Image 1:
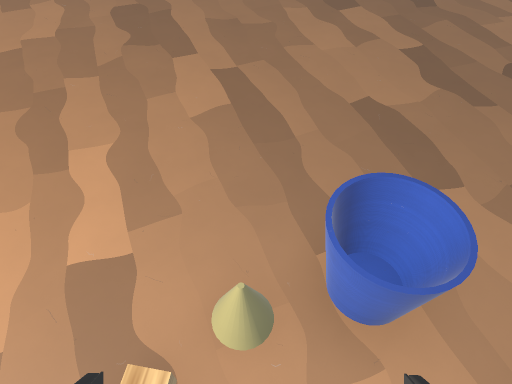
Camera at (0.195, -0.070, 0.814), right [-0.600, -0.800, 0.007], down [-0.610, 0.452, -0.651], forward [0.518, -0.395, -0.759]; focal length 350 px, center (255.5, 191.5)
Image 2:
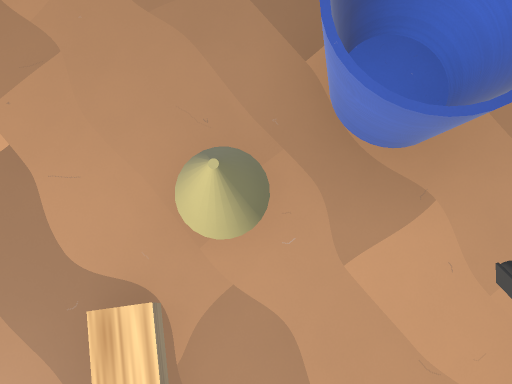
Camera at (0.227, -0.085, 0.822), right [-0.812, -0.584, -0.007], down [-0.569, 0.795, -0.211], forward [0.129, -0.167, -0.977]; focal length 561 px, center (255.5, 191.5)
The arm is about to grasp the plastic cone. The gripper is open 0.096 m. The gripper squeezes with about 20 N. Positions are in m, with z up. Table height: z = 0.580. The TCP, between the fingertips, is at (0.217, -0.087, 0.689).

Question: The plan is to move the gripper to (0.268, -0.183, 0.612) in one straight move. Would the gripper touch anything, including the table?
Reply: Yes

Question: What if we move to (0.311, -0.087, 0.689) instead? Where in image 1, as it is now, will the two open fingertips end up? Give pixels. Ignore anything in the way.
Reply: (26, 198) and (235, 199)
